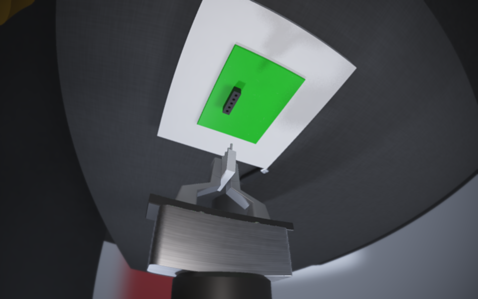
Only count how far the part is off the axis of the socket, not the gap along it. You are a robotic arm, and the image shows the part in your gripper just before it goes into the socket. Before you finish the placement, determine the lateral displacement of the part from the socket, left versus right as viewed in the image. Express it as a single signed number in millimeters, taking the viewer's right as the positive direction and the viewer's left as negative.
-2.9 mm
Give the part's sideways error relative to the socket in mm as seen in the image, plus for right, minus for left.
-2.9 mm
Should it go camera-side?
Yes.
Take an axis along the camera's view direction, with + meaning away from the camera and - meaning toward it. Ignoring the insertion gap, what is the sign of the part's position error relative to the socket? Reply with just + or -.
+
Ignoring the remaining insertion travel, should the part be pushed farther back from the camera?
No.
